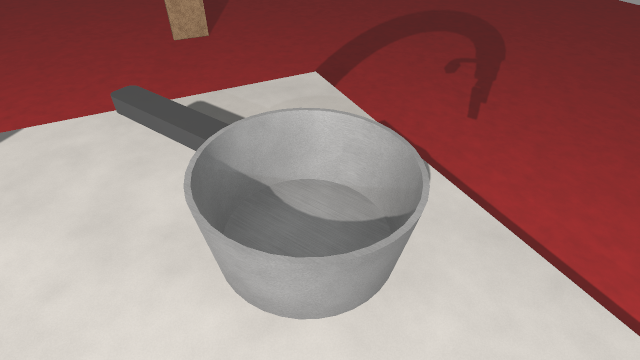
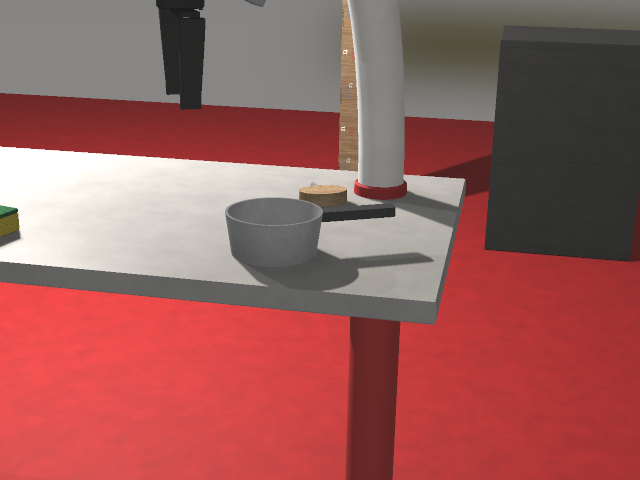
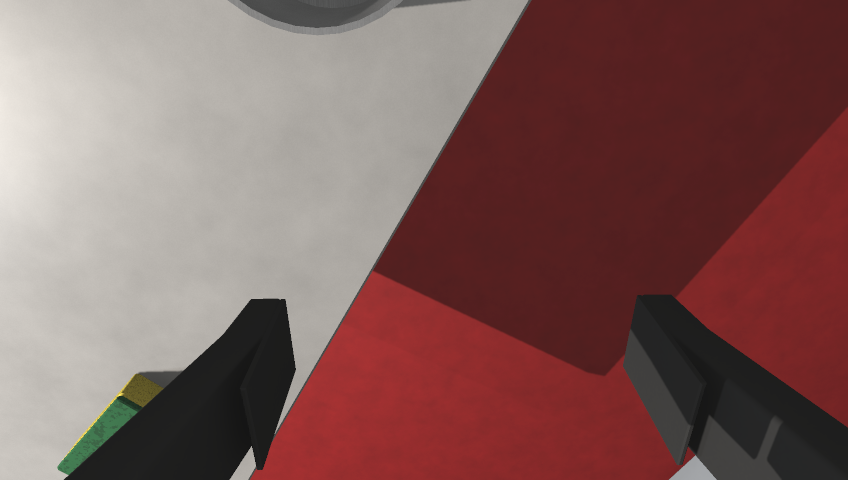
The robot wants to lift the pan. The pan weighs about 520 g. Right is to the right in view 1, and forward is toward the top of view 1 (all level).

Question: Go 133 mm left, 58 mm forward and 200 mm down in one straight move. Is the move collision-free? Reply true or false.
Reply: true
